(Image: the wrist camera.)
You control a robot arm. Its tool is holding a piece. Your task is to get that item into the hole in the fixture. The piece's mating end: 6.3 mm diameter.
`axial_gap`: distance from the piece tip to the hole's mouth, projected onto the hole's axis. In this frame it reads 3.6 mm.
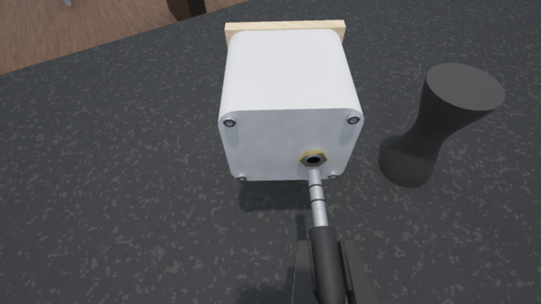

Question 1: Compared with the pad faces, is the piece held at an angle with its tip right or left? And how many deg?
left, 1°

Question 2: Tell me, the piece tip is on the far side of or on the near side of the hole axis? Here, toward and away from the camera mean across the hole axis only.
far side

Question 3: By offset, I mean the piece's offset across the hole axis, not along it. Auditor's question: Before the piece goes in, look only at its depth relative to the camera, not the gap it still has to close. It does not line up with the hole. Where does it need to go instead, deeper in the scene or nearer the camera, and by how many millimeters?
Nearer the camera, 4.3 mm

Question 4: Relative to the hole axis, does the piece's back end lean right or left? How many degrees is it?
0°

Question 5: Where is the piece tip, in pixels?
(313, 171)

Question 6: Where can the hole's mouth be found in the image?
(313, 160)

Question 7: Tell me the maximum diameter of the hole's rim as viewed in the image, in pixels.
14 px

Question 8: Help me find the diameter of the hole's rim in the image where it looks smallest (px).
7 px

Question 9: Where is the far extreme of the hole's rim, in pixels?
(314, 163)

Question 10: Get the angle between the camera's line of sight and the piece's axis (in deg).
59°

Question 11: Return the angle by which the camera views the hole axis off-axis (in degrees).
57°

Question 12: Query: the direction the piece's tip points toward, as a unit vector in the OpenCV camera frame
[-0.02, -0.81, 0.58]

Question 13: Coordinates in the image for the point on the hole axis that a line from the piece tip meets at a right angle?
(314, 166)

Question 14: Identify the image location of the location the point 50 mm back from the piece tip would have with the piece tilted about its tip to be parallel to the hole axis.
(327, 281)

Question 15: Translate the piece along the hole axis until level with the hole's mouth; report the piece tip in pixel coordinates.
(312, 165)
